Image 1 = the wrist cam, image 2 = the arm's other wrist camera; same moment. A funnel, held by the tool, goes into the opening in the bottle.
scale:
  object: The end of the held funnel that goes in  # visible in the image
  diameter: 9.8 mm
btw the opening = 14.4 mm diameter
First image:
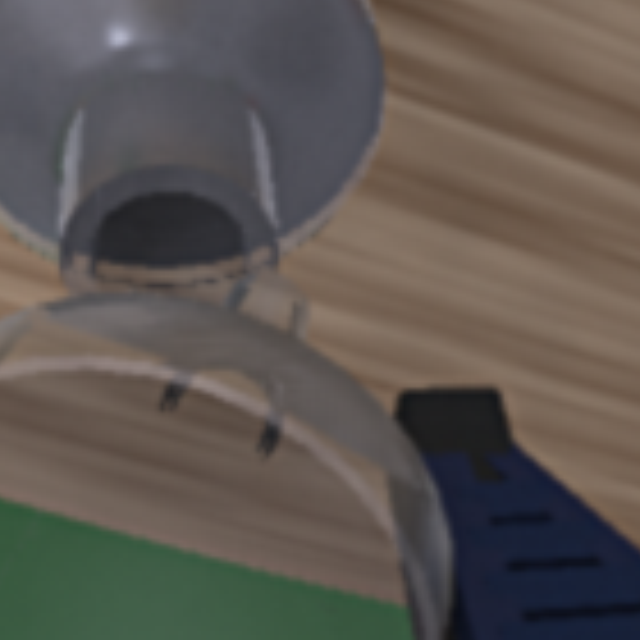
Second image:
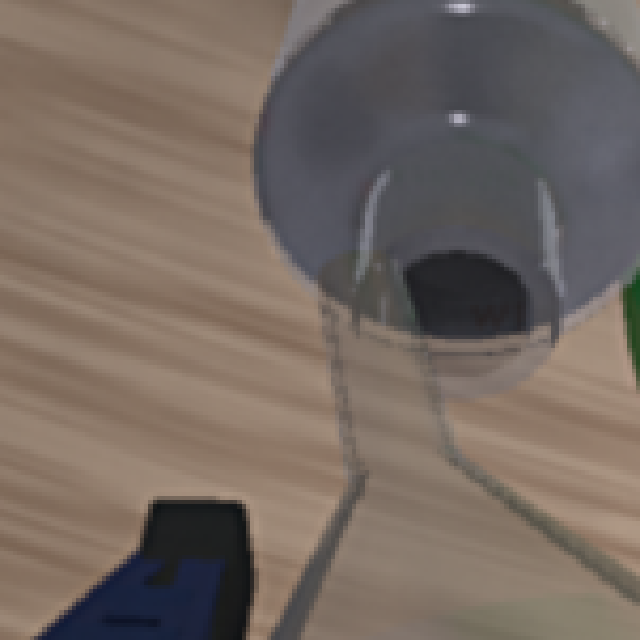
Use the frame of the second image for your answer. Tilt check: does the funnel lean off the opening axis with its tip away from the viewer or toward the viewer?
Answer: toward
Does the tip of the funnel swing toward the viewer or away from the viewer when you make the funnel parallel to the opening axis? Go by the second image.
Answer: away
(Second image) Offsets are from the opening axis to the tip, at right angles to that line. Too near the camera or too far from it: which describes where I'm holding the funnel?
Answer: Too near the camera.
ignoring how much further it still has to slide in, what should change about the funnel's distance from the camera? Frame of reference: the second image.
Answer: make it farther
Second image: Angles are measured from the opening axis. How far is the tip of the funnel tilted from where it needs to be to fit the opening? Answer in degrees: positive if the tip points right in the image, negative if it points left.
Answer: -15°
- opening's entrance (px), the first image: (168, 257)
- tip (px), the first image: (267, 312)
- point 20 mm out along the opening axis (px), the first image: (172, 406)
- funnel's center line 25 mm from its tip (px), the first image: (214, 431)
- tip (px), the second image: (357, 279)
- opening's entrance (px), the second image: (457, 316)
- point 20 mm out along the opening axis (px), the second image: (453, 450)
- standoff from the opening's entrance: 2 mm
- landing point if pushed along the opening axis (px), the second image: (359, 270)
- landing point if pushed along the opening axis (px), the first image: (266, 301)
